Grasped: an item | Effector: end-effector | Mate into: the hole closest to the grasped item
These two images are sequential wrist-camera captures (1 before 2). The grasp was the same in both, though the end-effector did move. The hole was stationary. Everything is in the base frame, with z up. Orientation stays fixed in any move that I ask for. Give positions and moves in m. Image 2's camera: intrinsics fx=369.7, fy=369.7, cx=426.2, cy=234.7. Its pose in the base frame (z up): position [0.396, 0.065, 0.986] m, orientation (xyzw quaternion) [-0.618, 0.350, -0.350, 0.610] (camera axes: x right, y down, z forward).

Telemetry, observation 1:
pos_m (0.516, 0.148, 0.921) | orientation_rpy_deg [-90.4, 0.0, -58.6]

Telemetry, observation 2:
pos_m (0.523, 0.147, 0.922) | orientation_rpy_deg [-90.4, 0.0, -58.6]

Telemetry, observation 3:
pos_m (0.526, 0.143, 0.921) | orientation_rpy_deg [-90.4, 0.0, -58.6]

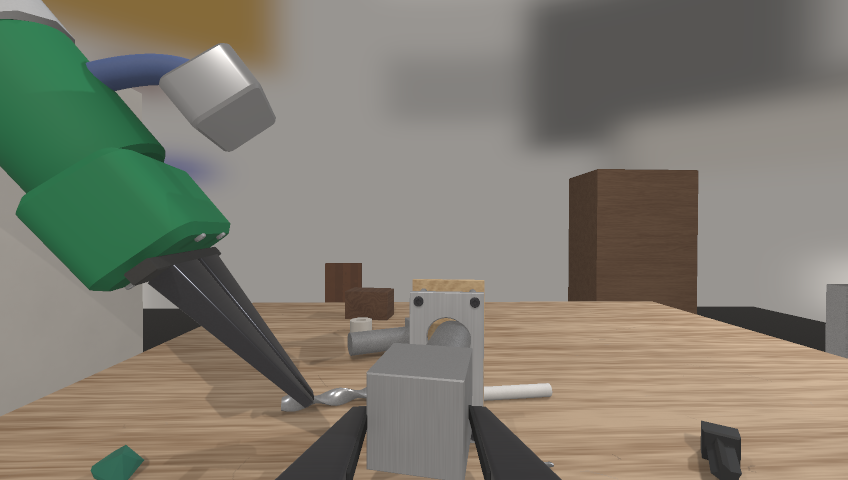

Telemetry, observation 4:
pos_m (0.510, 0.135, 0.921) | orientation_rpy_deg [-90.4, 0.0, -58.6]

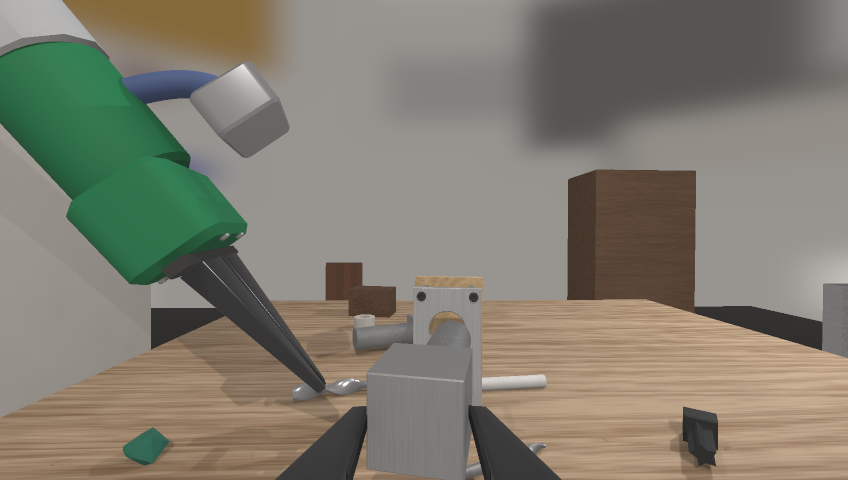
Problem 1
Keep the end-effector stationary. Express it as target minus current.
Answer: (0.000, 0.000, 0.000)
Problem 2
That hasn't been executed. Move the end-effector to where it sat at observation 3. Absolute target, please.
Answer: (0.526, 0.143, 0.921)
